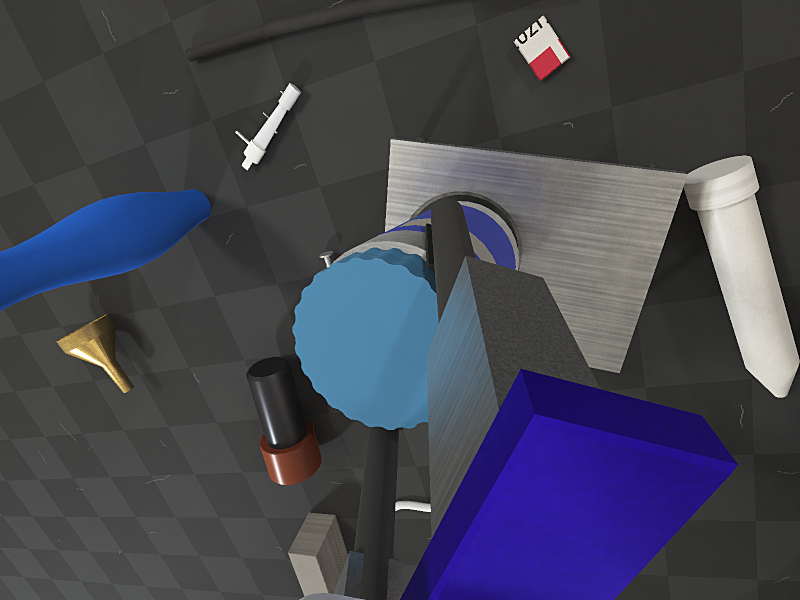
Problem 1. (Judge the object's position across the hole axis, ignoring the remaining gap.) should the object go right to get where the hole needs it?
no
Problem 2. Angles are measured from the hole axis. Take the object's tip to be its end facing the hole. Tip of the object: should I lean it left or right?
Left.
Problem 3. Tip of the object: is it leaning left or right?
Right.
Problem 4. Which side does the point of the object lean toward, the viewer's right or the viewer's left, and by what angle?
The viewer's right, 7°
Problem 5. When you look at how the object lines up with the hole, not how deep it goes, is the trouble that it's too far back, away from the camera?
No
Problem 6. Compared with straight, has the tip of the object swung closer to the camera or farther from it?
farther
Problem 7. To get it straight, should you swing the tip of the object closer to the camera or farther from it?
closer
